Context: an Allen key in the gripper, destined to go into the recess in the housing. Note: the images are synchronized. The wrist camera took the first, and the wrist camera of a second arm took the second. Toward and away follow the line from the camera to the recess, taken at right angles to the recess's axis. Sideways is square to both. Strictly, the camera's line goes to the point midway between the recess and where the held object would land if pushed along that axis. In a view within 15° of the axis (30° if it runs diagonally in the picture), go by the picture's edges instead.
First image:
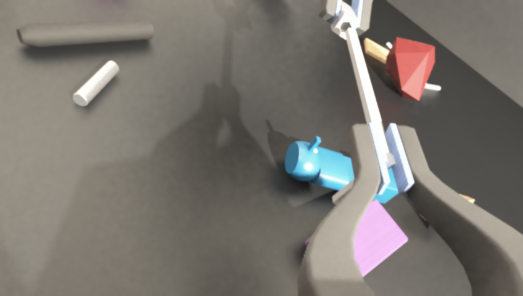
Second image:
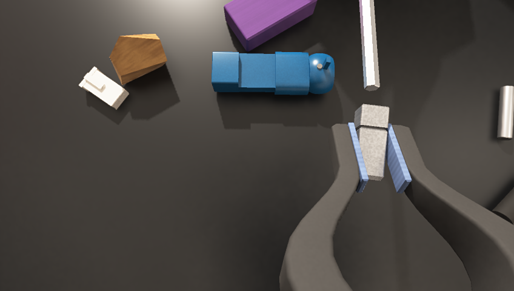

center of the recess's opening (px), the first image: [345, 27]
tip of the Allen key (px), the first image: [350, 31]
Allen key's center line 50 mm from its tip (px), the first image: [370, 107]
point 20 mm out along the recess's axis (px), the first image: [352, 44]
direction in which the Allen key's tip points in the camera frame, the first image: [0.03, -0.77, 0.63]
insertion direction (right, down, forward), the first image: [0.06, -0.66, 0.75]
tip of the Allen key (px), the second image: [372, 88]
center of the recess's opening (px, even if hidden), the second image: [371, 108]
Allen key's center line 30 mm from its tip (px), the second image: [367, 12]
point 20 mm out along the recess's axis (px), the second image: [376, 52]
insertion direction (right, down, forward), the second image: [-0.13, 0.98, -0.12]
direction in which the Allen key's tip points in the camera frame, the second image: [-0.04, 0.97, -0.26]
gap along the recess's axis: 6.7 mm
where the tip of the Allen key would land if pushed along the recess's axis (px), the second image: [370, 107]
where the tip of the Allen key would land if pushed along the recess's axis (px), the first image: [348, 26]
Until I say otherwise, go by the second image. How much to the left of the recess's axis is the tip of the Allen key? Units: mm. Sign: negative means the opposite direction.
0.5
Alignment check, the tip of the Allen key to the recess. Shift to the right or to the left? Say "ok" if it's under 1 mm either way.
ok
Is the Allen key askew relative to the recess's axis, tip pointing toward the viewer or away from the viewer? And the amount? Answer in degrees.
toward, 6.0°
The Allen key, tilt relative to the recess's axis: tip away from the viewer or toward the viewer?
toward
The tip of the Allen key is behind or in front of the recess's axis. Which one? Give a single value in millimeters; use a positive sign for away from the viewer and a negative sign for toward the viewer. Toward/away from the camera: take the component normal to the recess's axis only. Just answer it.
-1.2
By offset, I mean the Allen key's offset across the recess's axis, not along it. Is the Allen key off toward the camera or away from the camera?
toward the camera
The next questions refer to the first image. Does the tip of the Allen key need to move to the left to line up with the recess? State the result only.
yes
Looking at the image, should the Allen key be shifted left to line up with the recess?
Yes
